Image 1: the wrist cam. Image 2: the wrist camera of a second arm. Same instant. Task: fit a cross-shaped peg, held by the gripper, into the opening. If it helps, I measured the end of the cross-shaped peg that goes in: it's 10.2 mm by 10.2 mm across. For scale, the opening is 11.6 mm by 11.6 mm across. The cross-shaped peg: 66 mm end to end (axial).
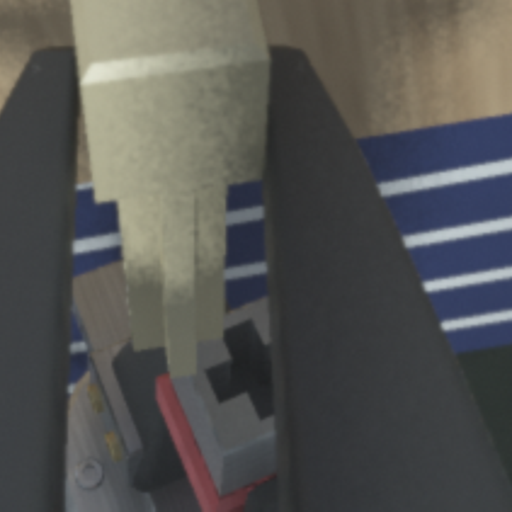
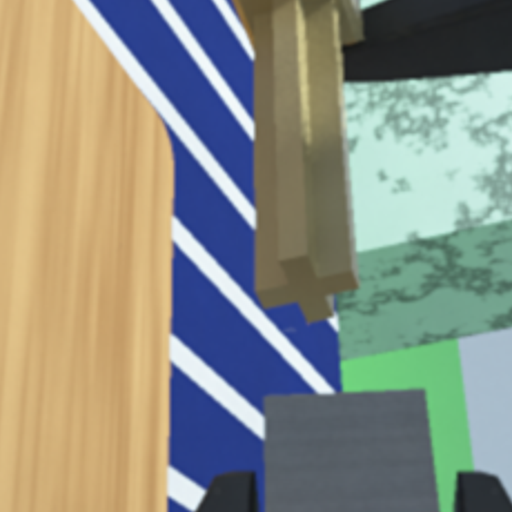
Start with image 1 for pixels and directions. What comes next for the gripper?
Roll the cross-shaped peg 15 degrees counterclockwise, as seen from its tail end. Move the cross-shaped peg 9.4 mm right and 1.3 mm farther from the camera. Then slide it straight in.
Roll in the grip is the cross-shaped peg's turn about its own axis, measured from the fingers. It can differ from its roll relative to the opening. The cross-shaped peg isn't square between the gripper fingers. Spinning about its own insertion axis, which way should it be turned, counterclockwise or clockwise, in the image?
clockwise
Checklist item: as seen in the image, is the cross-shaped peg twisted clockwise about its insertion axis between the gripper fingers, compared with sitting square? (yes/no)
No
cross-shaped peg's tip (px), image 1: (176, 331)
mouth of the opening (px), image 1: (255, 368)
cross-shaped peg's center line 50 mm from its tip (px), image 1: (166, 97)
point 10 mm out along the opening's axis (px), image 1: (259, 333)
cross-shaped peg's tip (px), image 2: (307, 290)
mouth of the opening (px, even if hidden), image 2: (345, 436)
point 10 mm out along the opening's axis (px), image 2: (340, 358)
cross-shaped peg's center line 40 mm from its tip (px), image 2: (296, 42)
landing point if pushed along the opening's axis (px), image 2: (311, 383)
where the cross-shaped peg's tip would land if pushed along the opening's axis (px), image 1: (176, 372)
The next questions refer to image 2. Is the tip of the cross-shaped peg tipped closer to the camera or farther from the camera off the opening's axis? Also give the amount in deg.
farther, 1 degree
